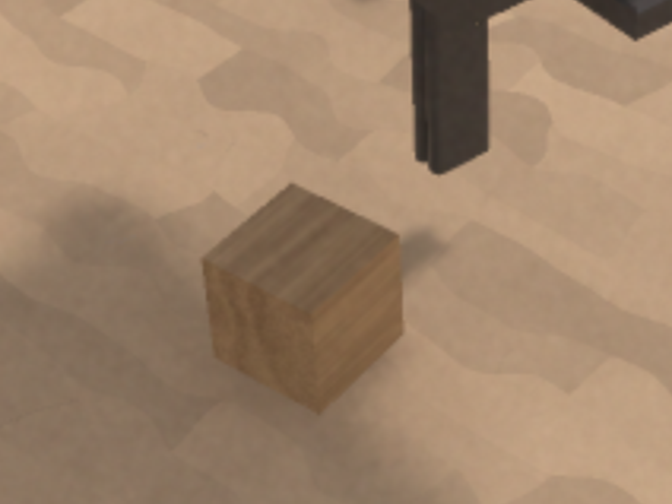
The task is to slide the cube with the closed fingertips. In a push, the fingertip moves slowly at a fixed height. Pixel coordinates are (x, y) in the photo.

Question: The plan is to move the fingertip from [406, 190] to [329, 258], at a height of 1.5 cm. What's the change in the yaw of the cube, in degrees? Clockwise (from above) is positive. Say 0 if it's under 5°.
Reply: 0
